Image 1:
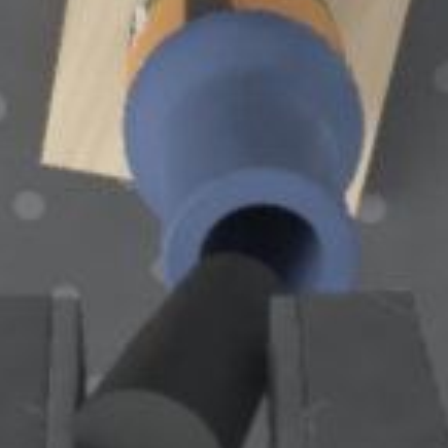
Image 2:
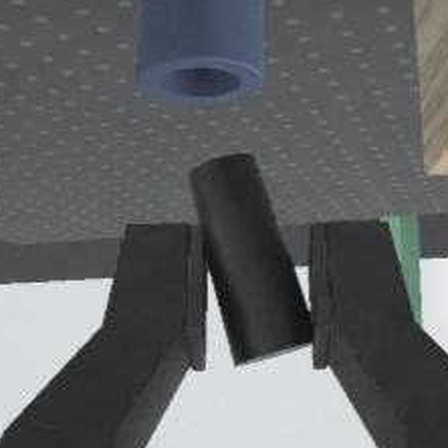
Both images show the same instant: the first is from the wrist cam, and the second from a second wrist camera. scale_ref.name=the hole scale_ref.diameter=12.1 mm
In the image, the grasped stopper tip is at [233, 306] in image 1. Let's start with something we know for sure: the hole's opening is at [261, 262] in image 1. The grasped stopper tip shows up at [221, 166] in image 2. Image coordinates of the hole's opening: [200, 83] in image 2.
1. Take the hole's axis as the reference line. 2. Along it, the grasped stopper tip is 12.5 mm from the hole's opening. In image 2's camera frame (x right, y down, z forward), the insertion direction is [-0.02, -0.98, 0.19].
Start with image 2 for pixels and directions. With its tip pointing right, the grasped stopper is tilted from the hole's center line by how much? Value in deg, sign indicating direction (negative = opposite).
-16
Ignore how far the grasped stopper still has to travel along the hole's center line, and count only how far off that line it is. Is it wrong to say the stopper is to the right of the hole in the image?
No
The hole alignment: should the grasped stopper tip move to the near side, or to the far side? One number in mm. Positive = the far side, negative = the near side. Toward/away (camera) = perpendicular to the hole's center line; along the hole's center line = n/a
-1.0
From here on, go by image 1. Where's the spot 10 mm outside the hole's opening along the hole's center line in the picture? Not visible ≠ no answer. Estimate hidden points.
[267, 306]
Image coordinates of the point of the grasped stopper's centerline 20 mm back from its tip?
[173, 413]
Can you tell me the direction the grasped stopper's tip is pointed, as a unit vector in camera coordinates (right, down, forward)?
[0.24, -0.42, 0.88]
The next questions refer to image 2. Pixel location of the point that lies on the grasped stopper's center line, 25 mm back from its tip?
[270, 333]
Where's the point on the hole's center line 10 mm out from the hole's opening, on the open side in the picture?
[199, 147]
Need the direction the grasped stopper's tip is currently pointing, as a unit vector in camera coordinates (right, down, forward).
[-0.29, -0.94, 0.18]
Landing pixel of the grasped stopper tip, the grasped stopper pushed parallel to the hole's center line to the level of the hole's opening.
[221, 85]
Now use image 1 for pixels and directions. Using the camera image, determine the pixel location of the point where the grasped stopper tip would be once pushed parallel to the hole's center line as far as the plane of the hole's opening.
[228, 251]
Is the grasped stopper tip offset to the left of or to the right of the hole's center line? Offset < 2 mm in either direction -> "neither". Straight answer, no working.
left
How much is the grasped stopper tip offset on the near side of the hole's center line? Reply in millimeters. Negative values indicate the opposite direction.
1.5
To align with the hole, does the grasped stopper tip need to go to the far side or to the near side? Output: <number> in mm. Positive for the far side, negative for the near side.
1.5
